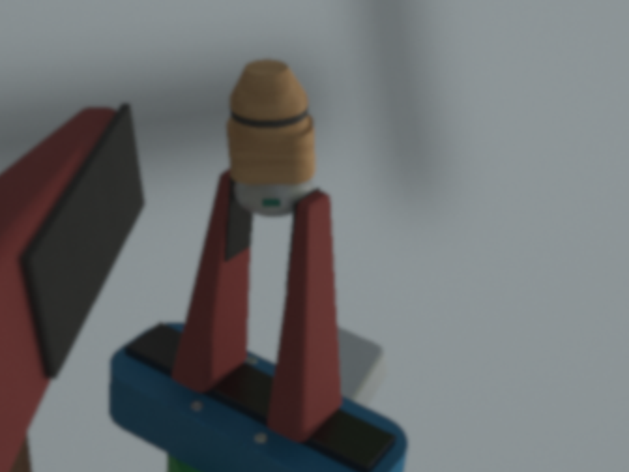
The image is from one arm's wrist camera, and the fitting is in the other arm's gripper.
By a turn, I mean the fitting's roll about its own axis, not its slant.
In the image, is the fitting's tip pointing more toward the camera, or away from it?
toward
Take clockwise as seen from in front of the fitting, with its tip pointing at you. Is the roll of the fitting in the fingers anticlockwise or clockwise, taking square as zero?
anticlockwise
